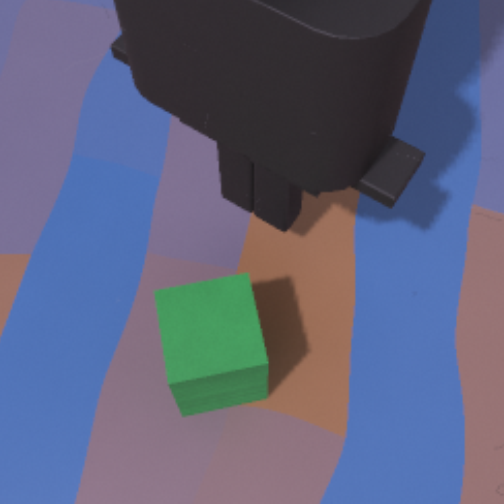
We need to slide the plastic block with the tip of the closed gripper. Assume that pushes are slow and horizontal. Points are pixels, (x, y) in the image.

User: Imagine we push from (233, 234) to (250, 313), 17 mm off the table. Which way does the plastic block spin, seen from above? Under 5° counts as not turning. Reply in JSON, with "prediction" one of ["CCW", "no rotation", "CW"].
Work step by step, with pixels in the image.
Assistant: In the image, it goes mostly down.
The center of mass is at (213, 348).
The push's line passes right of the center of mass.
Pushing down, right of the center of mass, turns it clockwise.
Answer: {"prediction": "CW"}
